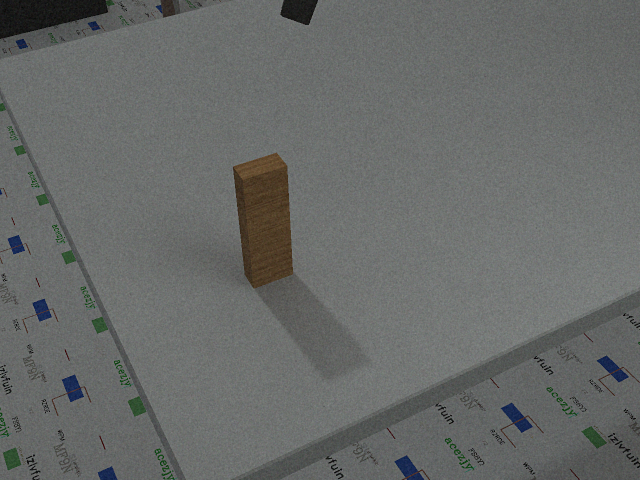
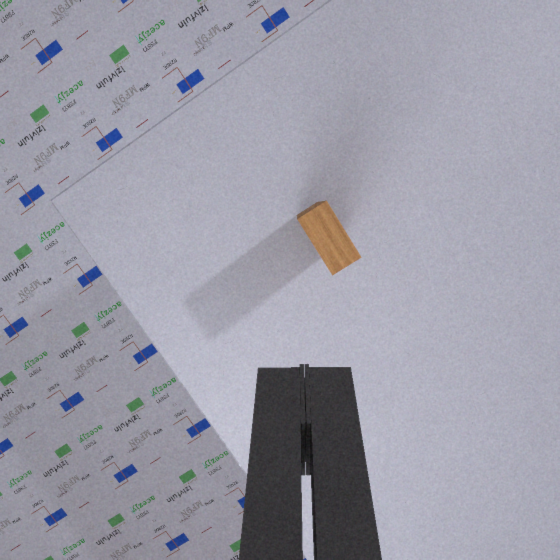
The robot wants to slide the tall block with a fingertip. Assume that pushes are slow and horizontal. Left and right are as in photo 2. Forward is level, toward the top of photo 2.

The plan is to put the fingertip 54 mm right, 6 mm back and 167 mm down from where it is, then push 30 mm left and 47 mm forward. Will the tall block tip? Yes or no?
Yes
